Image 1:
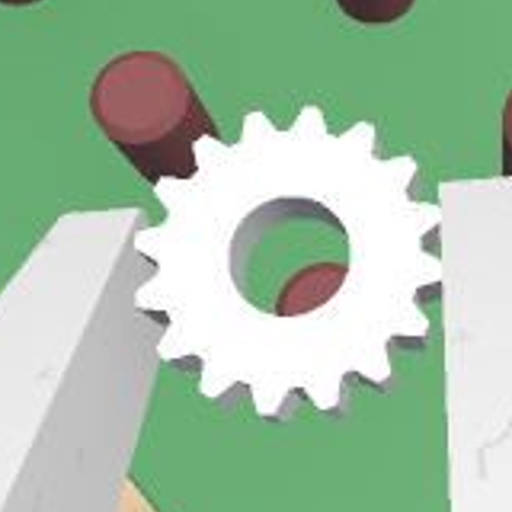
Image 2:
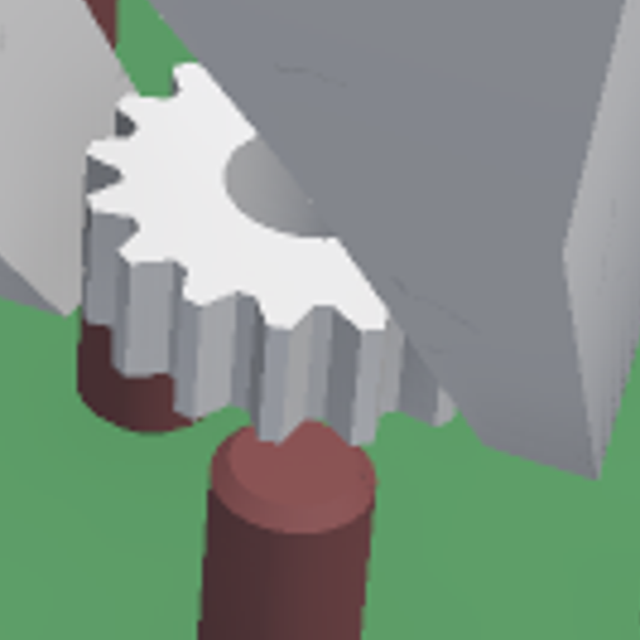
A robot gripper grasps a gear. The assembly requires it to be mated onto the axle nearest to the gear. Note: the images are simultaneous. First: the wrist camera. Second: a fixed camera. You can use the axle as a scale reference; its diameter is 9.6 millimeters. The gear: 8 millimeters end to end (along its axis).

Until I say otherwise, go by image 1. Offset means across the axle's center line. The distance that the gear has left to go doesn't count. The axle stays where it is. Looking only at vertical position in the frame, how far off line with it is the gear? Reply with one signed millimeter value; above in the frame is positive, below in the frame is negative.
+1.2 mm
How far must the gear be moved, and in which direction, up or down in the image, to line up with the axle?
1.2 mm down
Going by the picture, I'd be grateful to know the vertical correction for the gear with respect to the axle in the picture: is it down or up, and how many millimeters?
Down, 1.2 mm
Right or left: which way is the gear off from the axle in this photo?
It's off to the left.
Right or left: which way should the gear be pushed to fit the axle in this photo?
It should be pushed to the right.
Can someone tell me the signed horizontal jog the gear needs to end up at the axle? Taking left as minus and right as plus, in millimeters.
+0.8 mm
